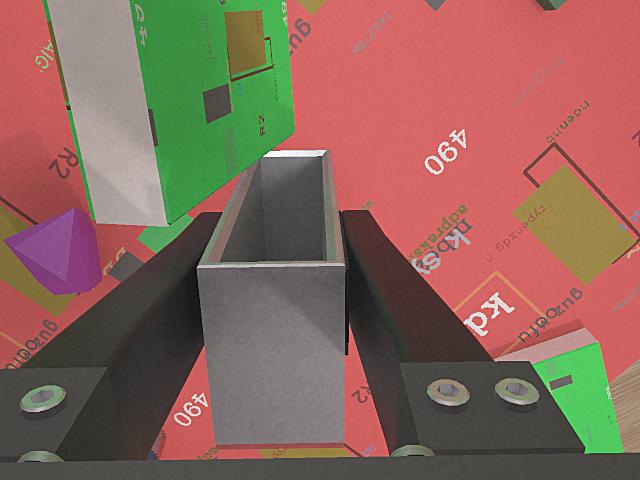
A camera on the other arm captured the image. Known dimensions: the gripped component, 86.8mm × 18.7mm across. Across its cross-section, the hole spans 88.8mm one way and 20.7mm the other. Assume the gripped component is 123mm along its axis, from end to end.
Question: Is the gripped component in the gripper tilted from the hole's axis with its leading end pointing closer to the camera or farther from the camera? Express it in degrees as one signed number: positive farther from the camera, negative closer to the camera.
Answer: 1
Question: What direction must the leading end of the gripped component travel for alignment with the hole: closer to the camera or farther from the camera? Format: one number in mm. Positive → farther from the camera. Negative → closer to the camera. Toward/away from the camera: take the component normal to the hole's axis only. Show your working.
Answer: Leading end at [217, 168], hole at [284, 189]
Gap along the axis ≈ 3.2 mm
Pushed straight in, it lands at [218, 179]
Its miss has a component of 13.3 px farther from the camera
Scale that way ≈ 1.02 px/mm
Offset = 13.3 / 1.02 = 13.0 mm
Answer: -13.0
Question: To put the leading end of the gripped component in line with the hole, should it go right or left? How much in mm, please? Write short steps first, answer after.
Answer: Leading end at [217, 168], hole at [284, 189]
Gap along the axis ≈ 3.2 mm
Pushed straight in, it lands at [218, 179]
Its miss has a component of 64.6 px left
Scale that way ≈ 3.72 px/mm
Offset = 64.6 / 3.72 = 17.4 mm
Answer: right, 17.4 mm
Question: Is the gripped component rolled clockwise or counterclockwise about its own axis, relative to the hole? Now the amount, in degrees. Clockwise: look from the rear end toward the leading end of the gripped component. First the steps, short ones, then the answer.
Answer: Across its leading end, its midline runs from [189, 167] to [246, 168]
Matched to the hole, that would run from [187, 169] to [248, 166]
So it's rolled about 15° clockwise
Answer: clockwise, 15 deg
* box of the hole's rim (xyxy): [216, 151, 327, 258]
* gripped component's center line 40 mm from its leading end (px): [198, 12]
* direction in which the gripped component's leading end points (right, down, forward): [0.05, 0.92, 0.39]
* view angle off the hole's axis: 73 deg
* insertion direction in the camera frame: [0.01, 0.93, 0.37]
